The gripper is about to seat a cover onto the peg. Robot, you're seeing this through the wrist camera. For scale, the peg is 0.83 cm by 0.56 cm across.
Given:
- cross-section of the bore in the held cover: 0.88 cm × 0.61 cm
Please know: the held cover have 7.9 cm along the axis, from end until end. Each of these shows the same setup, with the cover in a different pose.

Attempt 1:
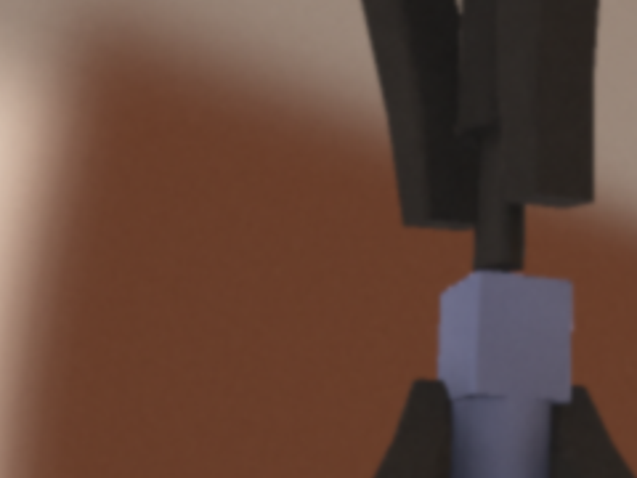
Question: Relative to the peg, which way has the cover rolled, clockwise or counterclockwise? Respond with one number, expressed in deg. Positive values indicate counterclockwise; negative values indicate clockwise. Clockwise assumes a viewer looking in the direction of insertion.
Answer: 27.9
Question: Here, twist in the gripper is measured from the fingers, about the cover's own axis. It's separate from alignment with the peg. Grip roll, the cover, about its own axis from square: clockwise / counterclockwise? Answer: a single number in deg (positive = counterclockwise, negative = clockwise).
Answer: -16.7
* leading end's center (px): x=504, y=287
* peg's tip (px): x=498, y=268
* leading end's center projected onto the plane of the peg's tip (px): x=505, y=272

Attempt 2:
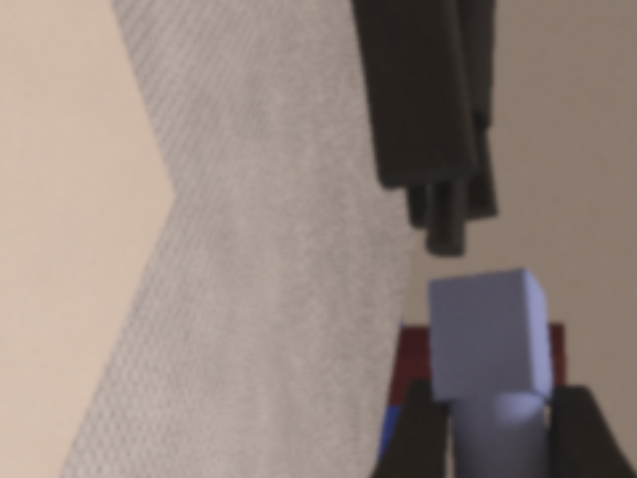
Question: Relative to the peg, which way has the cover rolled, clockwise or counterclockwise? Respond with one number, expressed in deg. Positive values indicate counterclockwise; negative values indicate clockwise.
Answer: 2.9
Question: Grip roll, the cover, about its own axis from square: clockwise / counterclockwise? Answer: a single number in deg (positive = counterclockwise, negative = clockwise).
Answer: 14.2
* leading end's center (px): x=487, y=287
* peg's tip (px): x=445, y=251
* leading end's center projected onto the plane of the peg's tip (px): x=488, y=252

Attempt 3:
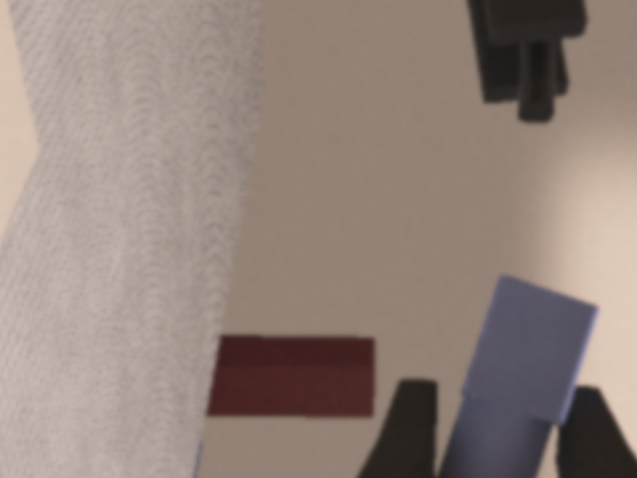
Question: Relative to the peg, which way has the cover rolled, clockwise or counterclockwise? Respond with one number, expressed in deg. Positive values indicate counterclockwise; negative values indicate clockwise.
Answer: 0.0
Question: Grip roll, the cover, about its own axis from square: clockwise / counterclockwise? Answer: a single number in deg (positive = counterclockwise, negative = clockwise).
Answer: 1.2
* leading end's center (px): x=545, y=296
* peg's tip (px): x=536, y=113
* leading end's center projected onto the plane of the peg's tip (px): x=549, y=112

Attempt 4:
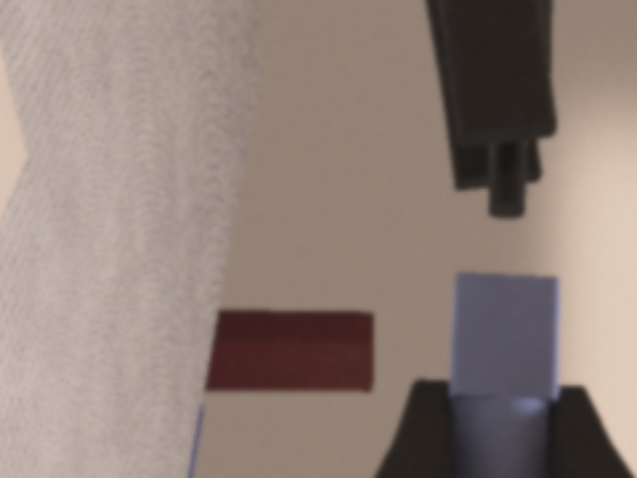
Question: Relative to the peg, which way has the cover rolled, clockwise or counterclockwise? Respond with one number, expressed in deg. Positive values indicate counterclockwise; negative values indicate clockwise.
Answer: 0.0
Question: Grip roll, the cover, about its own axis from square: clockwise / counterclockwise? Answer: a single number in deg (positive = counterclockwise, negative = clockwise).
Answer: 0.0
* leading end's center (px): x=504, y=287
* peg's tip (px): x=506, y=211
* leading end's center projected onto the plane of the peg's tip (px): x=506, y=211

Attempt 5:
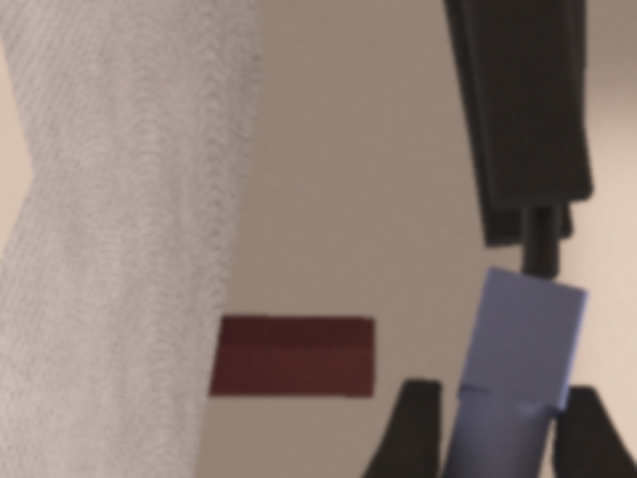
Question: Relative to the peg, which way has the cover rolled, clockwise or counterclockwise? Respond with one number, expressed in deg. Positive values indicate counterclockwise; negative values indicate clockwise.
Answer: 0.1
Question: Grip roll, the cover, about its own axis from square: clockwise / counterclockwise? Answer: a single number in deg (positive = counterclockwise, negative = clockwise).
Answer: 0.0
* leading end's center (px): x=533, y=291
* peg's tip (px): x=540, y=274
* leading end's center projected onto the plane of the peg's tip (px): x=534, y=276

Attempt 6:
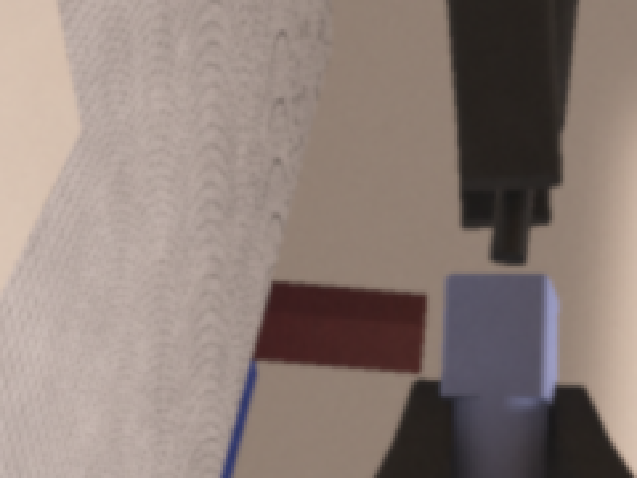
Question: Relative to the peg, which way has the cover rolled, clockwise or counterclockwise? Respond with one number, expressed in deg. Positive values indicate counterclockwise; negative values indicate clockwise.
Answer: 9.4
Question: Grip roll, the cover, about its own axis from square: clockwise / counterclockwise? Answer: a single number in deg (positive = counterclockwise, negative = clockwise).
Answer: 11.5
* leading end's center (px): x=504, y=287
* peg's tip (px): x=507, y=258
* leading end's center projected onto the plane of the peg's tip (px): x=506, y=264

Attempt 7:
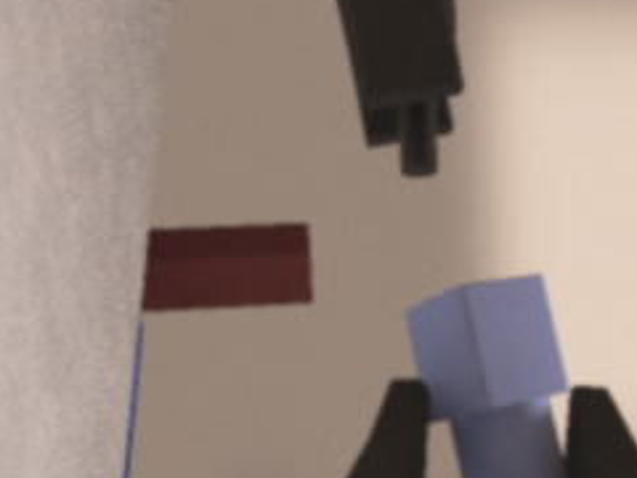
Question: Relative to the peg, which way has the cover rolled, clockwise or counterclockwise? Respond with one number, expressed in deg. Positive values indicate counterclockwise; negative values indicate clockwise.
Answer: -26.0
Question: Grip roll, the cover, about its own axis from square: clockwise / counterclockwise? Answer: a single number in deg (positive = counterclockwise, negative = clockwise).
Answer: -28.7
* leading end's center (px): x=471, y=291
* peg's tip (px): x=419, y=171
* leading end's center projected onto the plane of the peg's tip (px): x=468, y=167
